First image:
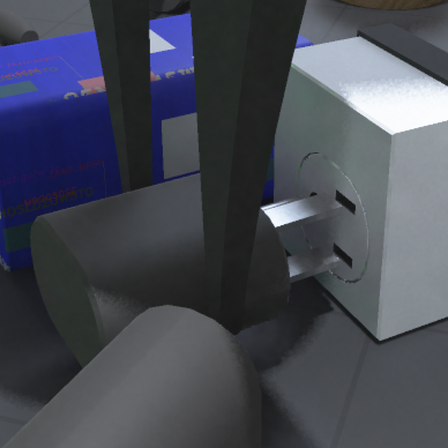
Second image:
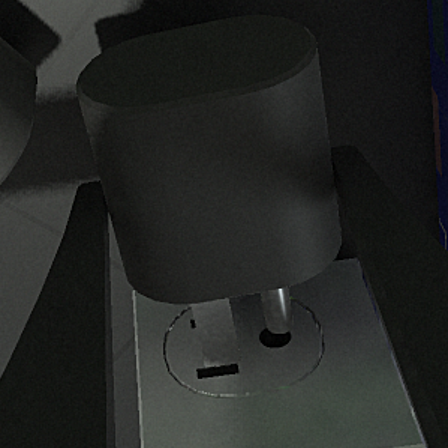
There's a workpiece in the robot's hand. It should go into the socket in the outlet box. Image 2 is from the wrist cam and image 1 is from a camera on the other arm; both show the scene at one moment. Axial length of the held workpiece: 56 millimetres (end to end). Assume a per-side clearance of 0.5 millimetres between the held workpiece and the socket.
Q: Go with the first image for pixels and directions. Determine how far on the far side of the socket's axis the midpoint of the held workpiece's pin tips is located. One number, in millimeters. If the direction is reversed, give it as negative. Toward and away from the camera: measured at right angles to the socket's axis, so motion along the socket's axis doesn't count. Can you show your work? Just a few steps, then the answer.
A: The first image: tip at (319, 217), socket at (330, 217)
The second image: tip at (247, 332), socket at (242, 341)
Let g be the gap along the axis, d the offset away from the first image's camera, and s the offset downward in the first image
s ≈ -0.6 mm
In the first image it looks 2.2 mm out along the axis: 0.88 g + 0.47 d = 2.2
In the second image it looks 1.2 mm across the axis (right is positive): 0.8 d - 0.6 s = 1.2
Solving: g = 1.9 mm, d = 1.0 mm
Final answer: +1.0
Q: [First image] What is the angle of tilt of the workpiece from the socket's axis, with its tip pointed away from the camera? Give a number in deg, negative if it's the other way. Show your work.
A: If it were straight, the workpiece would be seen about 63° from end-on
It's seen about 61° from end-on
Its tail end leans 63 - 61 = 2° nearer to the camera, so its tip points further from the camera
Final answer: +2
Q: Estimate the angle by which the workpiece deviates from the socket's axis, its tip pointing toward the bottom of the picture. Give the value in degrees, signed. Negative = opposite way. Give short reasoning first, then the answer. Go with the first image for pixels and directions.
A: Tip at (319, 217)
50 mm back along its center line: (93, 288)
If it were straight, that would be at (89, 282)
The difference has a component of 6.5 px toward the bottom of the picture
At about 5.44 px/mm, that's 6.5 / 5.44 = 1.2 mm
Its tail end leans asin(1.2 / 50) = 1° that way, so its tip points toward the top of the picture
Final answer: -1
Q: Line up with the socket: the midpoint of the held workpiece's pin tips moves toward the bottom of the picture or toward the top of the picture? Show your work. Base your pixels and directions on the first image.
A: Tip at (319, 217), socket at (330, 217)
Gap along the axis ≈ 1.9 mm
Pushed straight in, it lands at (327, 215)
Its miss has a component of 3.0 px toward the top of the picture
Scale that way ≈ 4.82 px/mm
Offset = 3.0 / 4.82 = 0.6 mm
Final answer: down
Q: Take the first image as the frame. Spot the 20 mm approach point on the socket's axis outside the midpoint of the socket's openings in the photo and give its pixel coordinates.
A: (245, 242)
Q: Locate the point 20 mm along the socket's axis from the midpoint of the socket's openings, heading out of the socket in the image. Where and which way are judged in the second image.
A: (229, 253)
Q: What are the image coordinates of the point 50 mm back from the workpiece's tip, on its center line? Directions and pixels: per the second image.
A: (199, 90)
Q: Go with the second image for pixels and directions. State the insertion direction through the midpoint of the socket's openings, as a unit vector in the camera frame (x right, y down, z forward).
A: [0.17, 0.85, 0.50]
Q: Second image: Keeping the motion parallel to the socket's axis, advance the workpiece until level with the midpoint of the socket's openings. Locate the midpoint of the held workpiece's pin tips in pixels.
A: (248, 340)
